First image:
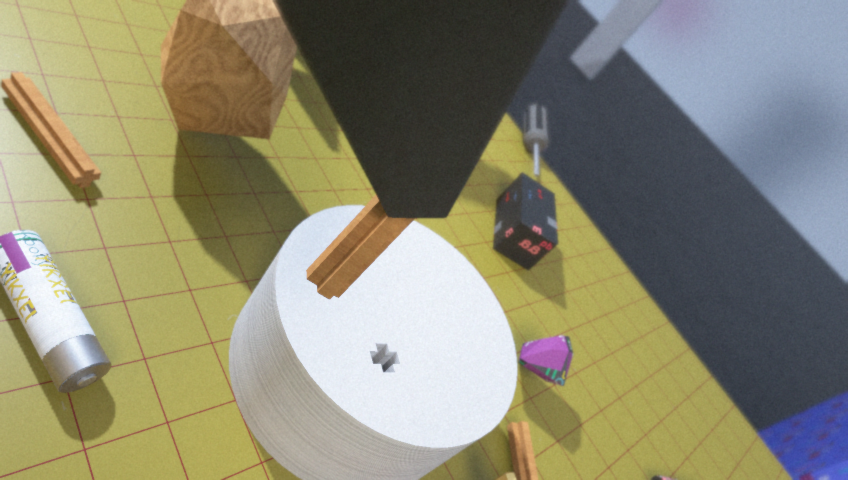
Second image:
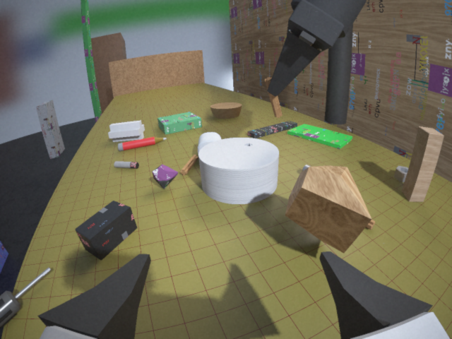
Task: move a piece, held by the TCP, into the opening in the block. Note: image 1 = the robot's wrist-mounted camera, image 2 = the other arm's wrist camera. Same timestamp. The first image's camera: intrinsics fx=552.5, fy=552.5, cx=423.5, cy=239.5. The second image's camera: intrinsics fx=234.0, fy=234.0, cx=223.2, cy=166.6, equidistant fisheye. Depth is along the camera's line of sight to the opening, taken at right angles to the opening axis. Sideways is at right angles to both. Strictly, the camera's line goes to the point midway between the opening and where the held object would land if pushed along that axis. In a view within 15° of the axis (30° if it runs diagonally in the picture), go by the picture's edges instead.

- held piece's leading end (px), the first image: (321, 284)
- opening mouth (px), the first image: (385, 357)
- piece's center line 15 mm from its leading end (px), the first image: (363, 240)
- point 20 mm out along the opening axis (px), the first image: (418, 324)
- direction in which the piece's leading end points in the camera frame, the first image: [-0.68, 0.69, 0.25]
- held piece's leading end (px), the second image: (278, 115)
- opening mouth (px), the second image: (248, 144)
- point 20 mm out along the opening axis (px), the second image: (248, 129)
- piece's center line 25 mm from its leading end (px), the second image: (274, 98)
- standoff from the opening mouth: 35.9 mm
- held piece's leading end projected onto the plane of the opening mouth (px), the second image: (277, 142)
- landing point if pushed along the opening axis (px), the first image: (265, 358)
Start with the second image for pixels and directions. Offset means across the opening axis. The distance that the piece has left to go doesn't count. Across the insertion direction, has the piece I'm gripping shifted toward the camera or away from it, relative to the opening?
It has shifted away from the camera.
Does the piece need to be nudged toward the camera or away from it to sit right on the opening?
Toward it
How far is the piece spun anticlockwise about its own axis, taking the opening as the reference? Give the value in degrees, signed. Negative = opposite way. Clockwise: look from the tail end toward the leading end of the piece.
-17.7
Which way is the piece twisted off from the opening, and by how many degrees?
Clockwise, 17.7°
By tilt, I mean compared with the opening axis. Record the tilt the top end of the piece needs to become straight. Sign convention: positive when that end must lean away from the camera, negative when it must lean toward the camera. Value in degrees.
16.2°
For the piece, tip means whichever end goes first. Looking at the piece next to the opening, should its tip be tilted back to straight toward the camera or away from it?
Its tip should be tilted back toward the camera.
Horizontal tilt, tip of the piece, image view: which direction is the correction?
Left
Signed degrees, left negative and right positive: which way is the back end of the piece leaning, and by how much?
-14.2°
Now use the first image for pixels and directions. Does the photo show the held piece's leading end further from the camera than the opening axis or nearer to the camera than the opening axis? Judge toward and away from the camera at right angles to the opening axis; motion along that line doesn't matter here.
nearer
